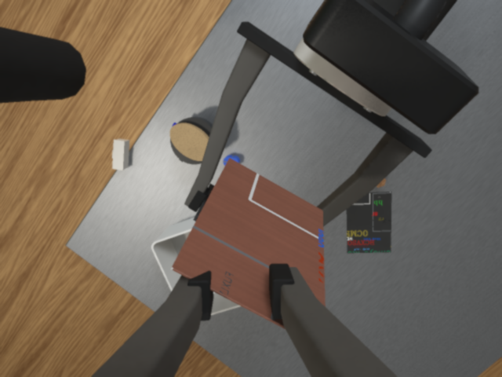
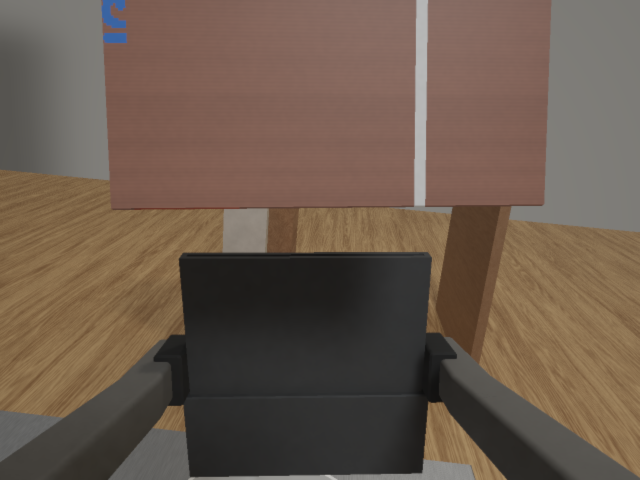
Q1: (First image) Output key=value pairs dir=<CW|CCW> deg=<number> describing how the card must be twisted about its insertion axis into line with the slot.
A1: dir=CW deg=2.7
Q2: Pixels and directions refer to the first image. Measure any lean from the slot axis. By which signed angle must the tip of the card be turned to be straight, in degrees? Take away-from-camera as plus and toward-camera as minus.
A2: +11.0°
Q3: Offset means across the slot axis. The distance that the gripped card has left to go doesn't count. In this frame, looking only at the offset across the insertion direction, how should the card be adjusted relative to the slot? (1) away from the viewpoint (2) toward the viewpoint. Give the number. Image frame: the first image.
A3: 1
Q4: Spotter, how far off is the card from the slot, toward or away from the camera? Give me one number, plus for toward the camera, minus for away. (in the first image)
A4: +43.6 mm
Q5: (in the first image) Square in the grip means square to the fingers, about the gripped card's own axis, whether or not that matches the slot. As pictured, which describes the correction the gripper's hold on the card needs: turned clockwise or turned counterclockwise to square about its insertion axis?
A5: It needs to be turned counterclockwise.
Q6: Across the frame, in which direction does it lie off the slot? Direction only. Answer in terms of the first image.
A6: right
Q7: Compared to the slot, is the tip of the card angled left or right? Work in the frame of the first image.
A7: Right.
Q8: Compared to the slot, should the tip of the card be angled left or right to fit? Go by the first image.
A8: Left.
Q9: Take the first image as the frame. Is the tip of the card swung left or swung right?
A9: It's swung right.
